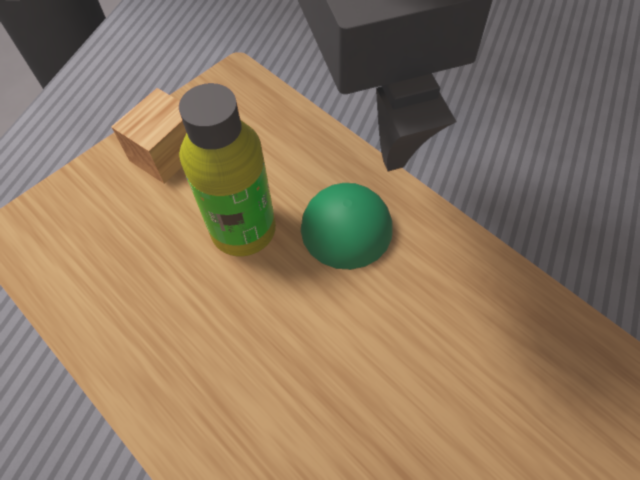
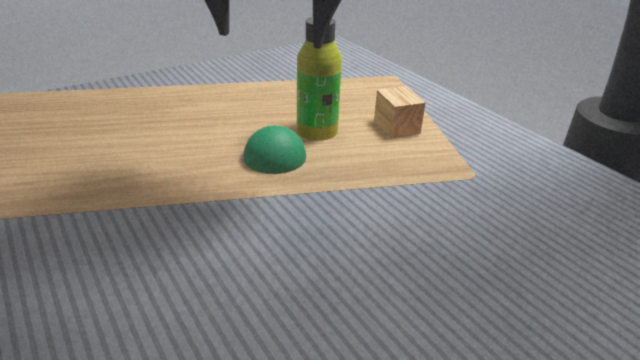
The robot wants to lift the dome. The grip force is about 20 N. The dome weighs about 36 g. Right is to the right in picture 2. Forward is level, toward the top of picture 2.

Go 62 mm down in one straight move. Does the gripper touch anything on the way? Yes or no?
No
